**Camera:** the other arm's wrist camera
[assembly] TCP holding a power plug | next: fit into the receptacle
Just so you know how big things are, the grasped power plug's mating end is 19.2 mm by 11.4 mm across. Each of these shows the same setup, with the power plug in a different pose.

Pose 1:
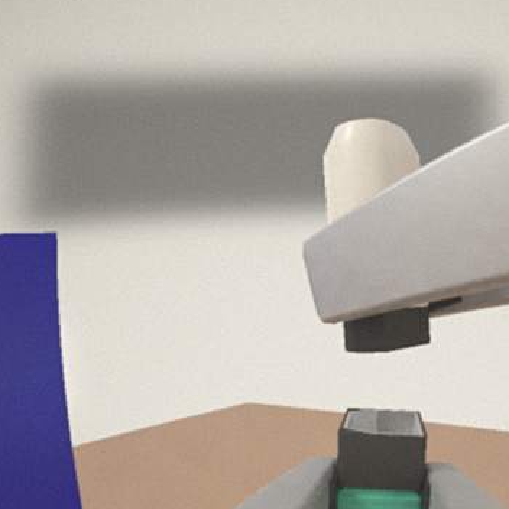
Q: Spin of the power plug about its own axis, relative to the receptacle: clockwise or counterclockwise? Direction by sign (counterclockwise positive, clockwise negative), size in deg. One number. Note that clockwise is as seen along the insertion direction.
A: -30
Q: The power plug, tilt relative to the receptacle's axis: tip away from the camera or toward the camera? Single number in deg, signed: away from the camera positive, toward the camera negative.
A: 0
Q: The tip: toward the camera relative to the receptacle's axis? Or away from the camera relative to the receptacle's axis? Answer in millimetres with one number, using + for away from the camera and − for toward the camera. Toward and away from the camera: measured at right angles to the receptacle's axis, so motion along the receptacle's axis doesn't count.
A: +16.6
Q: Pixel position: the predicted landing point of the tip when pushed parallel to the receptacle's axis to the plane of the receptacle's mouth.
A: (383, 404)

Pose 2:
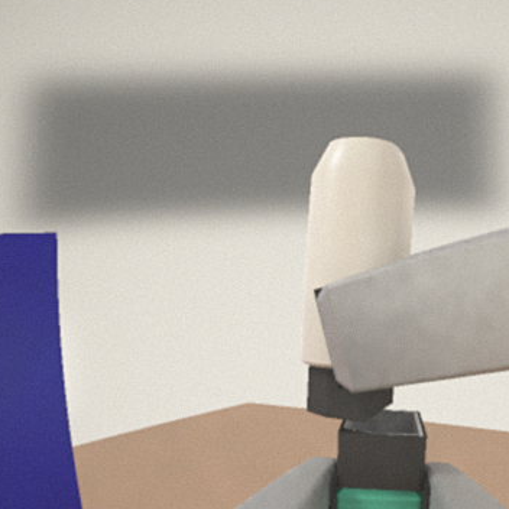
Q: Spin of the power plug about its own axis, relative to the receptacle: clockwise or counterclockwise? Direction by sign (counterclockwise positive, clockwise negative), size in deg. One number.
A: -14
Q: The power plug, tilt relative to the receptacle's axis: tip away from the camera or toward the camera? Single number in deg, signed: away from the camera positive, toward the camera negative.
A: 0
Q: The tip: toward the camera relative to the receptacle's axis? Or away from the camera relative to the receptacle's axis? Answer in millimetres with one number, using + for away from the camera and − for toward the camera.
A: -0.3
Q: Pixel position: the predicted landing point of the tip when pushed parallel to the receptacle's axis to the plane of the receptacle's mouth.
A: (349, 419)

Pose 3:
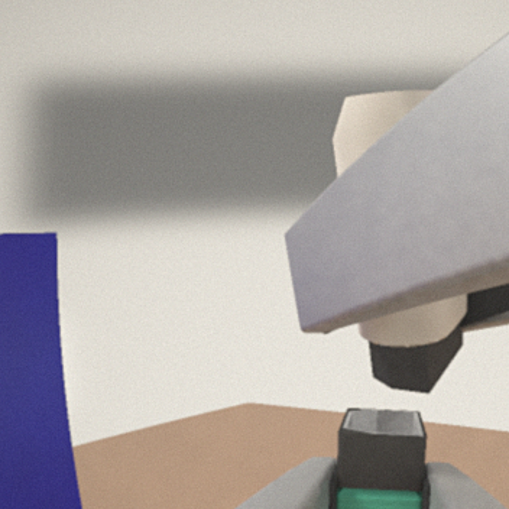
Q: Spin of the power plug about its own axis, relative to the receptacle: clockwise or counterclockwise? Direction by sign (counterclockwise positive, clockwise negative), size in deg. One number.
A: -24
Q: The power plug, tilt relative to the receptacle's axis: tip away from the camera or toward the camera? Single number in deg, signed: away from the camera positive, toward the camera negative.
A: +21
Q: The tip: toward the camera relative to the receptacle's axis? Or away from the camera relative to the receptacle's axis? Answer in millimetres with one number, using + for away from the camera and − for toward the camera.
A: +0.4
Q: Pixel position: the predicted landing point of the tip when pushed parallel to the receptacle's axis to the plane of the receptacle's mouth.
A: (414, 421)

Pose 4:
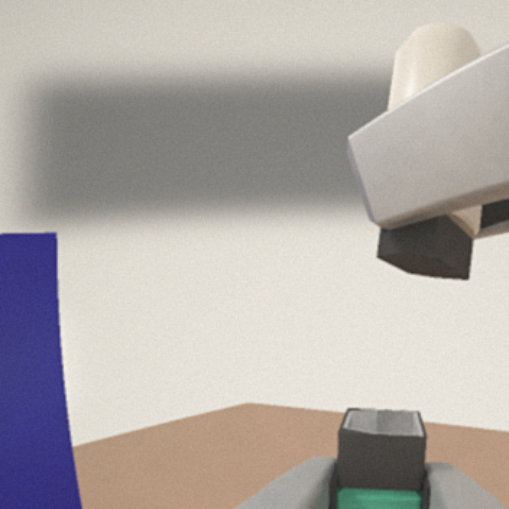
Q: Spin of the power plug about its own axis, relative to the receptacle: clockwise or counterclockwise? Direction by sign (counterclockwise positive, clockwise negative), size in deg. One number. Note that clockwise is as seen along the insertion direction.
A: -26
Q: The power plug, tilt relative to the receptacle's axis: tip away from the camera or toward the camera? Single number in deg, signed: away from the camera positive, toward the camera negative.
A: -6
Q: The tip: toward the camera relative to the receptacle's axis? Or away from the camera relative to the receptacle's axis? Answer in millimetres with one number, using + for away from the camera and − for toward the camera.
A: +0.4
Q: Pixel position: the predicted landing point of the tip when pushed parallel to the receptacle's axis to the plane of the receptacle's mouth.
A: (414, 421)

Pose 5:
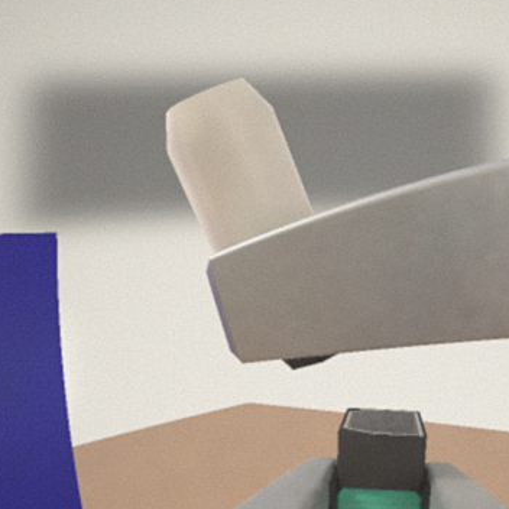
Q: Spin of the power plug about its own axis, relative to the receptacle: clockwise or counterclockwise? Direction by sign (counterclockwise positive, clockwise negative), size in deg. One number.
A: +26
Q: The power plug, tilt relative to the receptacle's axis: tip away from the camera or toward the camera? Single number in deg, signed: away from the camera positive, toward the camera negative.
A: +23
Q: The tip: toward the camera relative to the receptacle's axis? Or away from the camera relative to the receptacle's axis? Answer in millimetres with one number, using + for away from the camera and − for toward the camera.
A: +1.3
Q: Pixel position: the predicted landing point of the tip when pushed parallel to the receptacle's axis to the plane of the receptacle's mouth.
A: (306, 417)
